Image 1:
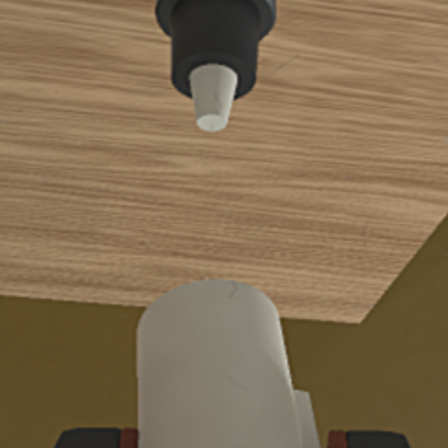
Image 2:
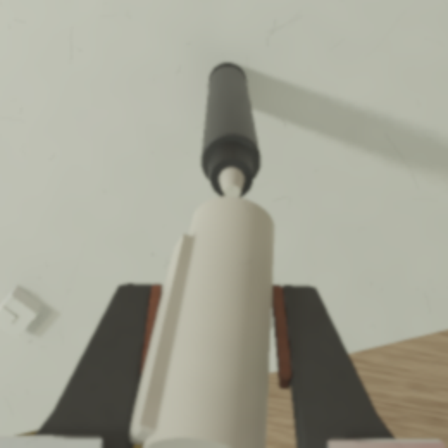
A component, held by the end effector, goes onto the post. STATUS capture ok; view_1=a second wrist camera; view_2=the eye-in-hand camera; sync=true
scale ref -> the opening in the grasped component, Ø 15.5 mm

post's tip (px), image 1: (211, 123)
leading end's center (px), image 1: (208, 328)
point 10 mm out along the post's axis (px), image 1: (209, 183)
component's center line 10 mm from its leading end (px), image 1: (215, 395)
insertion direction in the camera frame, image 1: [0.01, -0.75, 0.66]
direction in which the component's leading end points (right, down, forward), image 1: [-0.12, -0.48, 0.87]
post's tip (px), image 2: (232, 192)
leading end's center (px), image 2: (233, 225)
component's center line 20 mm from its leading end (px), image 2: (222, 309)
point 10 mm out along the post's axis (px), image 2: (233, 210)
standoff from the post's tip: 2.8 cm
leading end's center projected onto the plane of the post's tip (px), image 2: (231, 171)
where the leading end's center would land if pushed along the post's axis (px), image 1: (214, 145)
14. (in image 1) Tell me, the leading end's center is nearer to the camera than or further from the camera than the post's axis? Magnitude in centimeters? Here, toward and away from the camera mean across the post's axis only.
0.6 cm further
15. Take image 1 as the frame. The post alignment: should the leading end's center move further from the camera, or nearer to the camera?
nearer
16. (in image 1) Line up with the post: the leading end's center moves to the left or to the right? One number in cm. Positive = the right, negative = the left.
-0.1
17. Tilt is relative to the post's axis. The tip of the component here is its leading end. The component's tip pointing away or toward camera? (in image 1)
away
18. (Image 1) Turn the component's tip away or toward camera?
toward
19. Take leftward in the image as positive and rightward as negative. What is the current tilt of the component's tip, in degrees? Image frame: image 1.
6.3°
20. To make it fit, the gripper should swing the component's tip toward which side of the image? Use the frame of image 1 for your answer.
Right
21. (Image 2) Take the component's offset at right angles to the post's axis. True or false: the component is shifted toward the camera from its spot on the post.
True
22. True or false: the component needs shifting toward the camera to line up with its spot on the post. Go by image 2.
False
